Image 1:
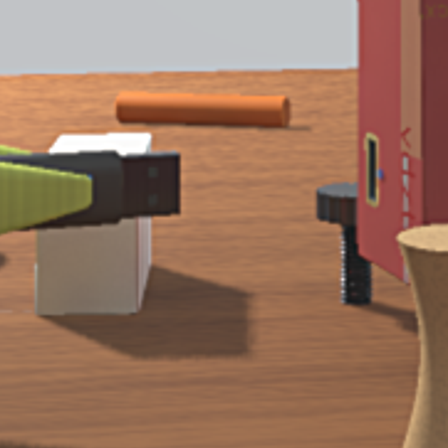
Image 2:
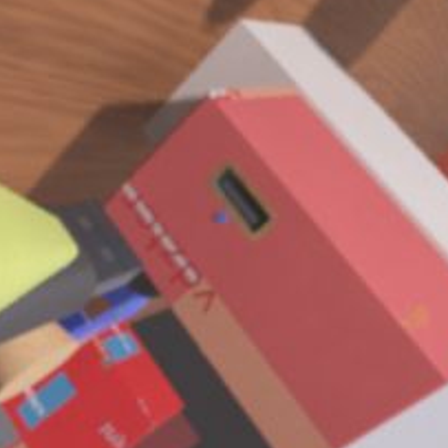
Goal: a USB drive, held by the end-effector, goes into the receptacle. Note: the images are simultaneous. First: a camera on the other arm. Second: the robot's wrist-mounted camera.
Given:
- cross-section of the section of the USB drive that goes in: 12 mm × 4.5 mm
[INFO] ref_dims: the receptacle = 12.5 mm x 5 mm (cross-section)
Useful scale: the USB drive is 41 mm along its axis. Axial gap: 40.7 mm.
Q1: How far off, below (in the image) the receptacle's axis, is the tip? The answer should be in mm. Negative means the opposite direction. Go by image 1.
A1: 0.2

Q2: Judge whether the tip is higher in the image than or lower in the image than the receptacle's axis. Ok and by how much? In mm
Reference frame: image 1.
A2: Lower, 0.2 mm
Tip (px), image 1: [178, 182]
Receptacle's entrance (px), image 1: [372, 169]
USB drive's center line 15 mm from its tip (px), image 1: [103, 187]
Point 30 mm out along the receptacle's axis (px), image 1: [231, 178]
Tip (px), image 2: [111, 240]
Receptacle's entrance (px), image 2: [241, 200]
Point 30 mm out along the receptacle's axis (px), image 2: [153, 228]
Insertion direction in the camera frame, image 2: [0.58, -0.09, 0.81]
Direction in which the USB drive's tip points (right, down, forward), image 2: [0.58, -0.09, 0.81]
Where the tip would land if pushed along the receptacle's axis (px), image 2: [240, 198]
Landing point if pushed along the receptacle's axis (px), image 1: [371, 170]

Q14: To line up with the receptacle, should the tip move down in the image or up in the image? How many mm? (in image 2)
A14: Down, 0.2 mm
